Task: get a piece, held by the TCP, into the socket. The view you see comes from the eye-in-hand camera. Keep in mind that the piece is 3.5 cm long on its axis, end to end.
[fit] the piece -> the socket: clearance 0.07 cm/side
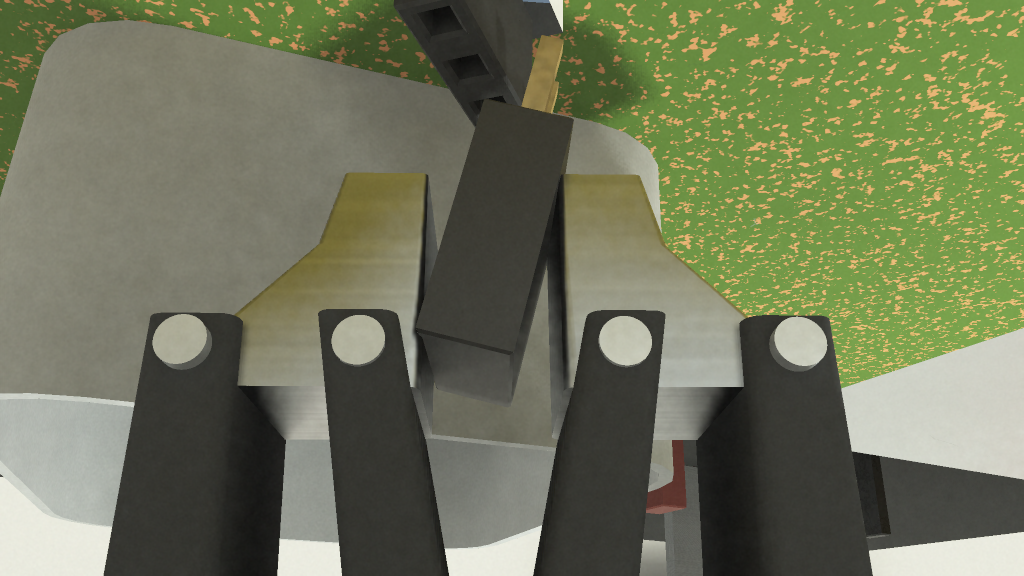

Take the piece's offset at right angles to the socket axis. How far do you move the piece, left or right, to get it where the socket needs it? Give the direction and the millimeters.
9.3 mm left
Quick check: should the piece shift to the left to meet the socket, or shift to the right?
It should shift to the left.
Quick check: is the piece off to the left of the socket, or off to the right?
It's off to the right.
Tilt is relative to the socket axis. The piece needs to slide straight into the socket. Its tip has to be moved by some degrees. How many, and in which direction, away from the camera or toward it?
5.1 degrees, away from the camera.
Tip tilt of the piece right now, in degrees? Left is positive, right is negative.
-12.6°
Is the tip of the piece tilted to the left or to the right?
The tip is tilted to the right.
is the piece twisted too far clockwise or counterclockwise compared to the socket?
clockwise
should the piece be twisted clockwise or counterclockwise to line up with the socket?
counterclockwise
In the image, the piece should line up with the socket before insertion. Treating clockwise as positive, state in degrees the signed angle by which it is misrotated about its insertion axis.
+20.7°
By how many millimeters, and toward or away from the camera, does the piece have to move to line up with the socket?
0.7 mm toward the camera.
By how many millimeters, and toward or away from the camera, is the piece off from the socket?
0.7 mm away from the camera.
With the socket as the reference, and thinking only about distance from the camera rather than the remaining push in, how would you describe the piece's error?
Further from the camera than the target
